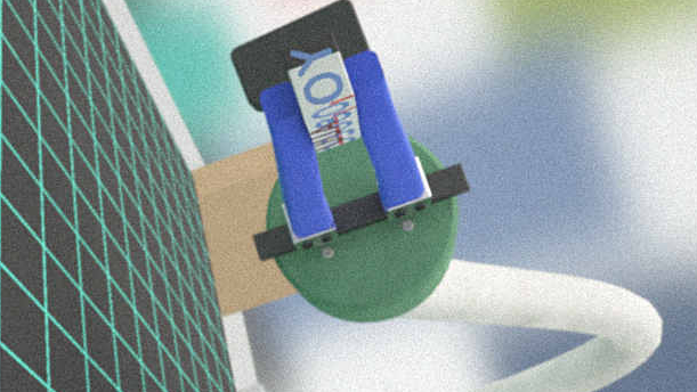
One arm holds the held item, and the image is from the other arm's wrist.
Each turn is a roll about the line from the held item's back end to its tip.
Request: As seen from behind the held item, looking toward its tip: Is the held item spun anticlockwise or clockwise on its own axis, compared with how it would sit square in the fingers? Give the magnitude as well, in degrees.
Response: Clockwise, 0.1°
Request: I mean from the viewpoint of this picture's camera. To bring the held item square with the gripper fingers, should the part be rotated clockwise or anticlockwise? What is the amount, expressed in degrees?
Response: Clockwise, 0.1°
